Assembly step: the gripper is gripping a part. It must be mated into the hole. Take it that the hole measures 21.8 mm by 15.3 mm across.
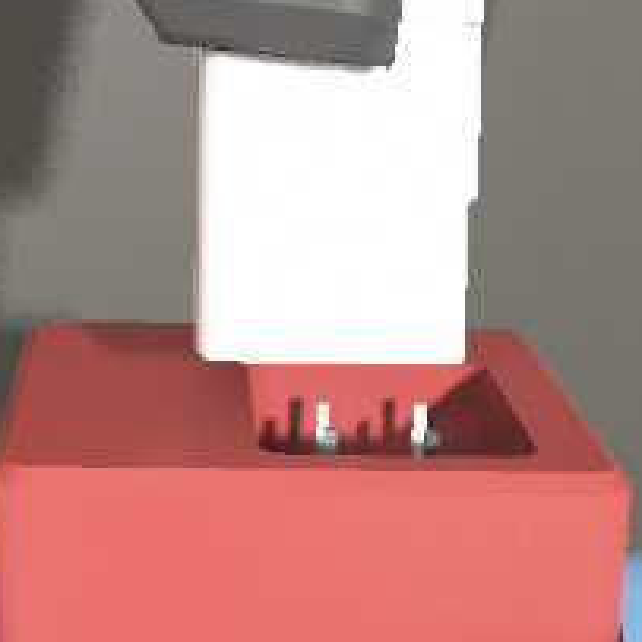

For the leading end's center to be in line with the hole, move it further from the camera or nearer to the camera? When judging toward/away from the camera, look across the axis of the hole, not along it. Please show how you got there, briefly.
Leading end at (320, 357), hole at (382, 404)
Gap along the axis ≈ 2.3 mm
Pushed straight in, it lands at (318, 396)
Its miss has a component of 5.3 px further from the camera
Scale that way ≈ 4.3 px/mm
Offset = 5.3 / 4.3 = 1.2 mm
Answer: Nearer
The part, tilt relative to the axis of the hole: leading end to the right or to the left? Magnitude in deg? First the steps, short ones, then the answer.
Leading end at (320, 357)
10 mm back along its center line: (322, 187)
If it were straight, that would be at (325, 189)
The difference has a component of 4.2 px to the left
At about 17.21 px/mm, that's 4.2 / 17.21 = 0.2 mm
Its back end leans asin(0.2 / 10) = 1° that way, so its leading end points to the right
Answer: 1° right
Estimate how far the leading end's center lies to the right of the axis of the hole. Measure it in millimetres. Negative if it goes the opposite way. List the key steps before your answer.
Leading end at (320, 357), hole at (382, 404)
Gap along the axis ≈ 2.3 mm
Pushed straight in, it lands at (318, 396)
Its miss has a component of 63.7 px to the left
Scale that way ≈ 16.92 px/mm
Offset = 63.7 / 16.92 = 3.8 mm
Answer: -3.8
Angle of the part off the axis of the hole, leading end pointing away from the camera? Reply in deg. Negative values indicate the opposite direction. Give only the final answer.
-12
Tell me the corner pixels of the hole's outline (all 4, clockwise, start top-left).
(245, 358), (483, 362), (542, 458), (259, 454)
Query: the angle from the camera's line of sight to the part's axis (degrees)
89
